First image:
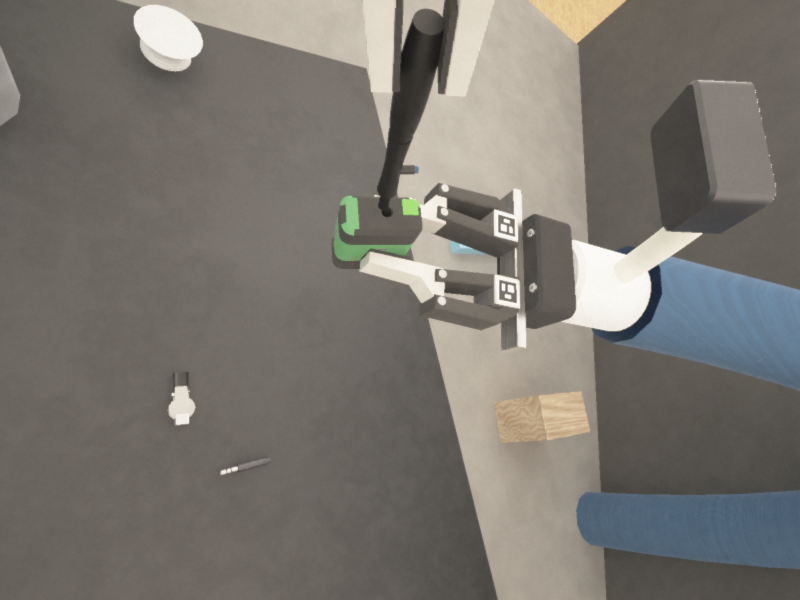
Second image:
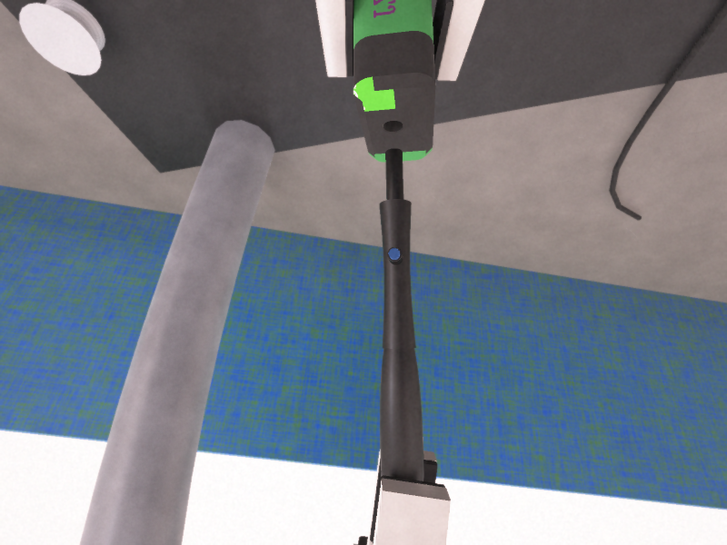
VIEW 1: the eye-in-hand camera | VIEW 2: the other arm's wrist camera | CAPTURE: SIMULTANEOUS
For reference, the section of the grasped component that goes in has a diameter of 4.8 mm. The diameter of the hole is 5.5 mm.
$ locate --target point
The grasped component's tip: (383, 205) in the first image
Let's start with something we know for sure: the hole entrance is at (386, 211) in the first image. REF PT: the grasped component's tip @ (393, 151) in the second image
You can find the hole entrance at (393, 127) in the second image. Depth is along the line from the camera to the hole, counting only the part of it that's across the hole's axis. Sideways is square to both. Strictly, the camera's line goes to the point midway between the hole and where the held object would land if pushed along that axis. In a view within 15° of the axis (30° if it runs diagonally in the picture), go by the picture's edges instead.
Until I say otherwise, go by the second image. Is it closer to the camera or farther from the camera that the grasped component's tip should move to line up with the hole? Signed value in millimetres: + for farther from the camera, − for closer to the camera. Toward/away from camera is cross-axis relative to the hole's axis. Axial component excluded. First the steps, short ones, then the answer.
The second image: tip at (393, 151), hole at (393, 127)
The first image: tip at (383, 205), hole at (386, 211)
Let g be the gap along the axis, d the offset away from the second image's camera, and s the offset to the right in the second image
s ≈ 0.1 mm
In the second image it looks 6.6 mm out along the axis: 0.84 g + 0.54 d = 6.6
In the first image it looks -2.8 mm across the axis (right is positive): -0.92 d + 0.4 s = -2.8
Solving: g = 5.9 mm, d = 3.1 mm
Answer: -3.1

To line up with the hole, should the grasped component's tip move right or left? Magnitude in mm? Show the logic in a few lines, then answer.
Tip at (393, 151), hole at (393, 127)
Gap along the axis ≈ 5.9 mm
Pushed straight in, it lands at (393, 133)
Its miss has a component of 0.3 px right
Scale that way ≈ 3.58 px/mm
Offset = 0.3 / 3.58 = 0.1 mm
Answer: 0.1 mm left

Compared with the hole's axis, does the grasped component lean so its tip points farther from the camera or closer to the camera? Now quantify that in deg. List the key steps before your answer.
If it were straight, the grasped component would be seen about 60° from end-on
It's seen about 65° from end-on
Its tail end leans 65 - 60 = 5° farther from the camera, so its tip points closer to the camera
Answer: 5° closer

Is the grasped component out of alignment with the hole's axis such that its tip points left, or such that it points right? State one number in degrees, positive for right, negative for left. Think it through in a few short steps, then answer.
Tip at (393, 151)
50 mm back along its center line: (398, 331)
If it were straight, that would be at (397, 331)
The difference has a component of 1.1 px right
At about 3.89 px/mm, that's 1.1 / 3.89 = 0.3 mm
Its tail end leans asin(0.3 / 50) = 0° that way
Answer: 0
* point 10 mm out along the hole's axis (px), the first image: (391, 201)
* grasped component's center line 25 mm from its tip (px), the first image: (390, 177)
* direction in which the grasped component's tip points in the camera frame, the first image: [-0.15, 0.26, 0.95]
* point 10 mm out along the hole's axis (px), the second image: (393, 159)
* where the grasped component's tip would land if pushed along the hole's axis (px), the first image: (380, 211)
